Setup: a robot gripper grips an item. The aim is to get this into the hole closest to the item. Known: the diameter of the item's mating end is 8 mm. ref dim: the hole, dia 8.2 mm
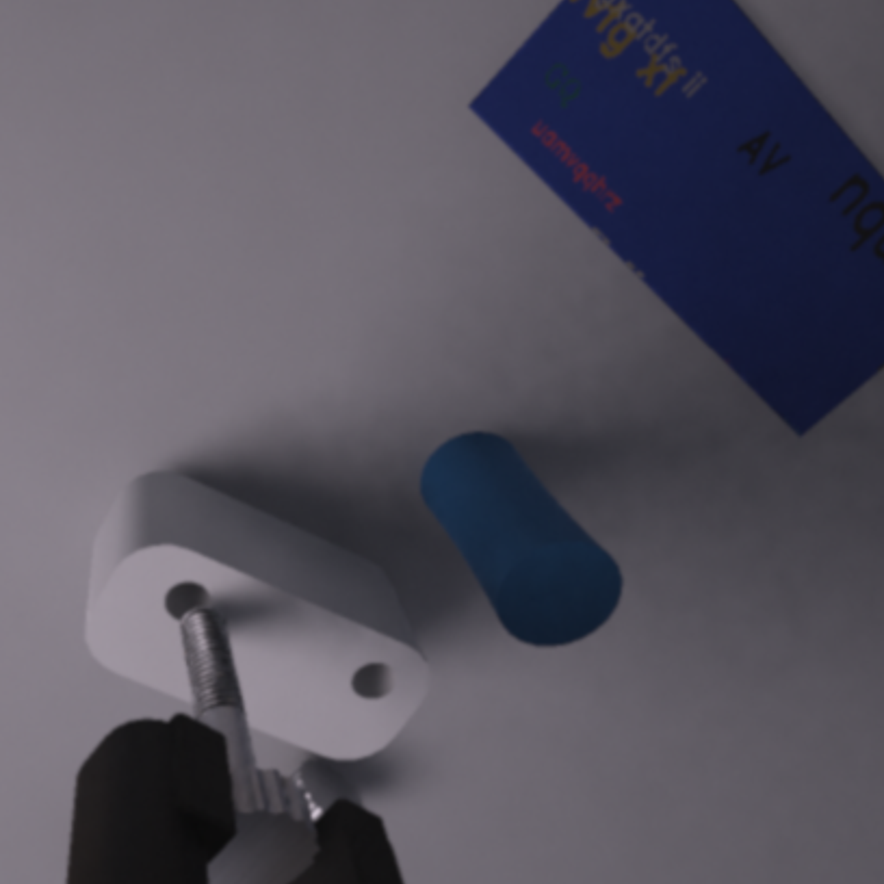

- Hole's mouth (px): (187, 602)
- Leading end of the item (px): (202, 622)
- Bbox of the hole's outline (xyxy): [164, 581, 211, 621]
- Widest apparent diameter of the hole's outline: 47 px
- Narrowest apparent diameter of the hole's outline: 40 px
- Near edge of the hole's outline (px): (186, 581)
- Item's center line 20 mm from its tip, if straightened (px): (209, 698)
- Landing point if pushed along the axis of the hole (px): (201, 617)
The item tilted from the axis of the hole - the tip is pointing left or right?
Left
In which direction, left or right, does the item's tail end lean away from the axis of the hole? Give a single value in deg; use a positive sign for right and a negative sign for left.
4
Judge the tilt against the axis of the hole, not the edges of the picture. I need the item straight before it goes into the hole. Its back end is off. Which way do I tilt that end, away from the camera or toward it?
Toward the camera.
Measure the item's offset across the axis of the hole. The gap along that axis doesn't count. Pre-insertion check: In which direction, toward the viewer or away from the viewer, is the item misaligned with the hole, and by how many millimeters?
Away from the viewer, 3.3 mm
